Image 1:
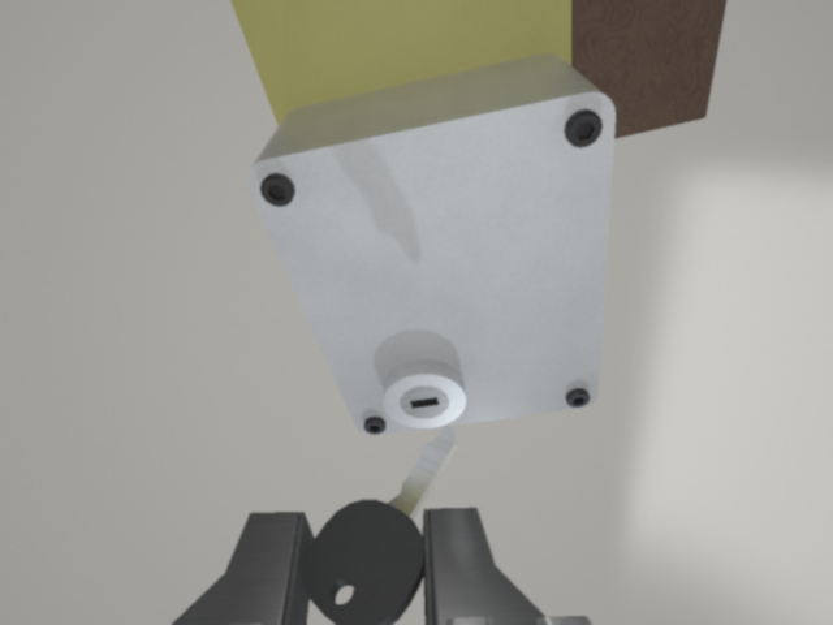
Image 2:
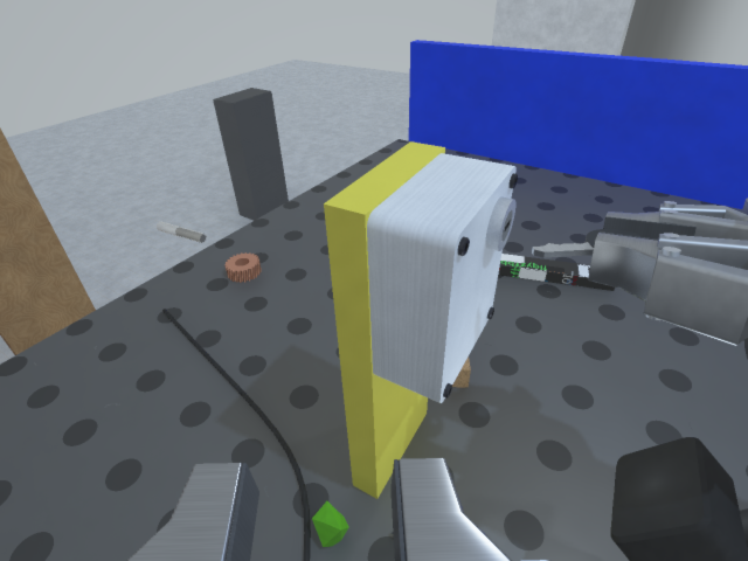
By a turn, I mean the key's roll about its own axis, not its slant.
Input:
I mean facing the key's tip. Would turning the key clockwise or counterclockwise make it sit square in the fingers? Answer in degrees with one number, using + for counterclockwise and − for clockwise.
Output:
+11.5
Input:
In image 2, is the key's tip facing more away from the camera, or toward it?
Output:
toward
